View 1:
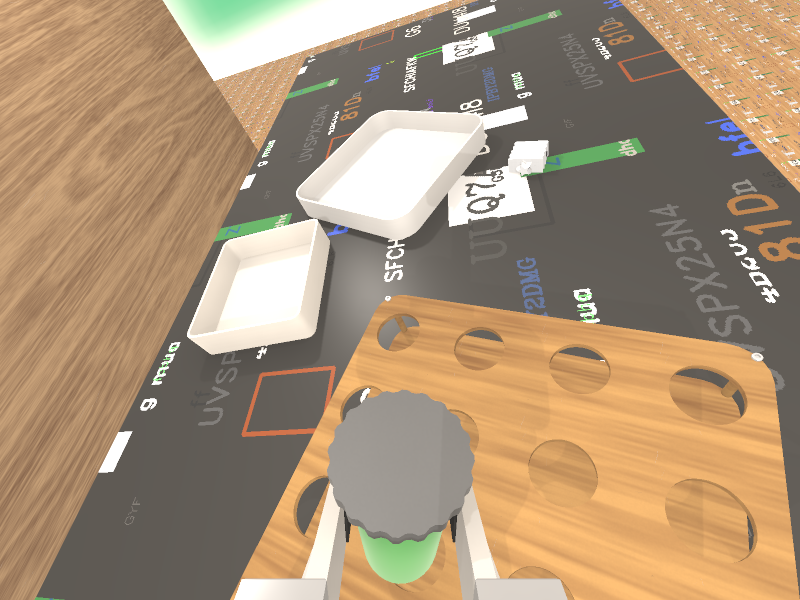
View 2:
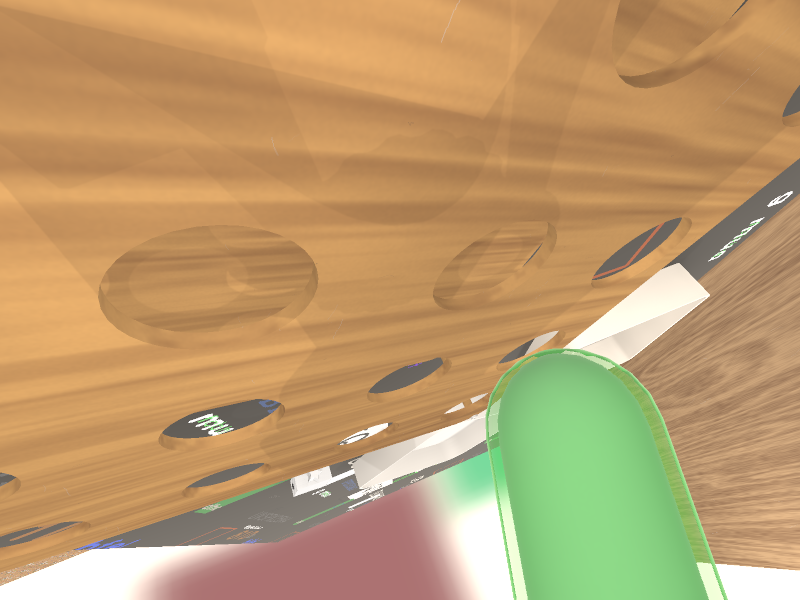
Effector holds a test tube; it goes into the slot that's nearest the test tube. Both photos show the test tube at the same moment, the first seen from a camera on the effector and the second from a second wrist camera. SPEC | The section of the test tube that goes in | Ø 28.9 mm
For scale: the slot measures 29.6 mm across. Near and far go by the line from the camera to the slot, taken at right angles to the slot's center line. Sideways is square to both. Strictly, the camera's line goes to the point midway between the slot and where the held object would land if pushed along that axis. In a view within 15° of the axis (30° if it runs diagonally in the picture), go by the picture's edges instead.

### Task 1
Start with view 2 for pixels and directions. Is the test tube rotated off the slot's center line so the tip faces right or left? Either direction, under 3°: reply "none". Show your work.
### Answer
Tip at (548,353)
30 mm back along its center line: (595,534)
If it were straight, that would be at (657,521)
The difference has a component of 60.5 px left
At about 6.61 px/mm, that's 60.5 / 6.61 = 9.2 mm
Its rear end leans asin(9.2 / 30) = 18° that way, so its tip points right
Final answer: Right

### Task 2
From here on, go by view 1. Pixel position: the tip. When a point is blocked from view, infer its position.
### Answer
(400,547)

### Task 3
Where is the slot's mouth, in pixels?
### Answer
(413,551)

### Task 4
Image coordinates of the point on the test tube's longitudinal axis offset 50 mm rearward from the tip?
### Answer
(400,508)

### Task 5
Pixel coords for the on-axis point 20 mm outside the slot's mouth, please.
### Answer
(401,546)

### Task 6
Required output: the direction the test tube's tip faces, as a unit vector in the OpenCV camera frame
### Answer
[0.00, 0.71, 0.71]

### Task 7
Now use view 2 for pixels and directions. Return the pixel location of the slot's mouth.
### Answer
(494,270)

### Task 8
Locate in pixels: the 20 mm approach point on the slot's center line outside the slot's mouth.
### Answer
(545,348)

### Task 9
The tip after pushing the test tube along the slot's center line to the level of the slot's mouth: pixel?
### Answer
(495,269)

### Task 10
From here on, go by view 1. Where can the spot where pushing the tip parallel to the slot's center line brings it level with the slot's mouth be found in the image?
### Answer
(413,552)
